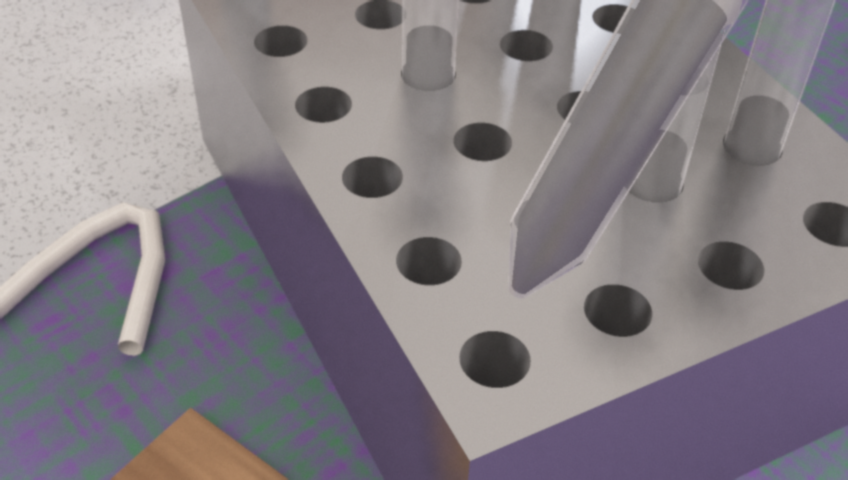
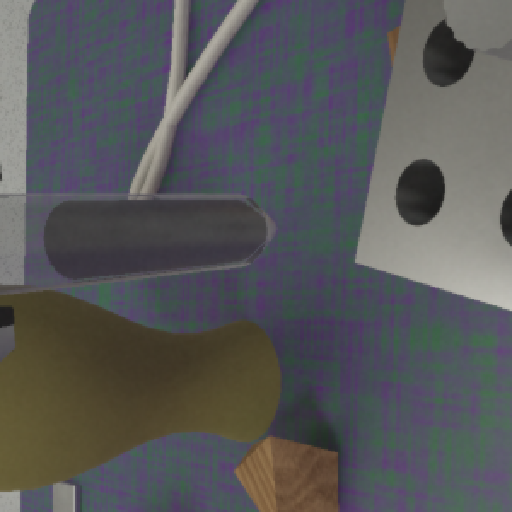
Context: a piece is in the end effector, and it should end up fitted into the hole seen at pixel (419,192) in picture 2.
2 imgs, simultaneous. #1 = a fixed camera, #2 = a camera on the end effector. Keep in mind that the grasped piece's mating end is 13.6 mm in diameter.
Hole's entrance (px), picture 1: (494, 358)
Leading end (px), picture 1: (517, 291)
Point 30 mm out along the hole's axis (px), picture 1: (506, 256)
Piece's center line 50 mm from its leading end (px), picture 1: (666, 39)
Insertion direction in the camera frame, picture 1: [-0.02, 0.69, 0.73]
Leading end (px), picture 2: (269, 228)
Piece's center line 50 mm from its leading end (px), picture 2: (100, 238)
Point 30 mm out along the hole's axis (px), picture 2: (313, 177)
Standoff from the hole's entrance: 34.8 mm
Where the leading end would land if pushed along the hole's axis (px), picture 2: (393, 240)
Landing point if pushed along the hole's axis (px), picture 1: (502, 410)
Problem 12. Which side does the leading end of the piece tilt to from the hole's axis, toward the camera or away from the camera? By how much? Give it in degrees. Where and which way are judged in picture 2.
Away, 21°
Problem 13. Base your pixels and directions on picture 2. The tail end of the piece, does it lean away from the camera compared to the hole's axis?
No
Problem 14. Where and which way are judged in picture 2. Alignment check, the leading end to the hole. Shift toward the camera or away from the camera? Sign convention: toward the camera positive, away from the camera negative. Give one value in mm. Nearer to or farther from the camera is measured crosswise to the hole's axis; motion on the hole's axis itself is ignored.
5.7
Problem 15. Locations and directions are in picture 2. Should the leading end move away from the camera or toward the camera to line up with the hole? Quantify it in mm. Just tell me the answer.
Toward, 5.7 mm
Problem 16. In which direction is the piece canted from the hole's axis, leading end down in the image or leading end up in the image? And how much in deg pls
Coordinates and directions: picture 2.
Up, 4°
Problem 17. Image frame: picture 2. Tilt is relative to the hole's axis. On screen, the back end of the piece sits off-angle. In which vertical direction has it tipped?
Down
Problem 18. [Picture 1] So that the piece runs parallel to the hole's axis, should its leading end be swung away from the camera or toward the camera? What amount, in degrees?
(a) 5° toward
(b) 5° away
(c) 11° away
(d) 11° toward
c
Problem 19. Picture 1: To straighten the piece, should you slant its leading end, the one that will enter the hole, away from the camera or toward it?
away
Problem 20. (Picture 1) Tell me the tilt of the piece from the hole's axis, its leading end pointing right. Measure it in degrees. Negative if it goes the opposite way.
-19
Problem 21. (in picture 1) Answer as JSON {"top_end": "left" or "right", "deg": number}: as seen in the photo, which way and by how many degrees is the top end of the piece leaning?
{"top_end": "right", "deg": 19}
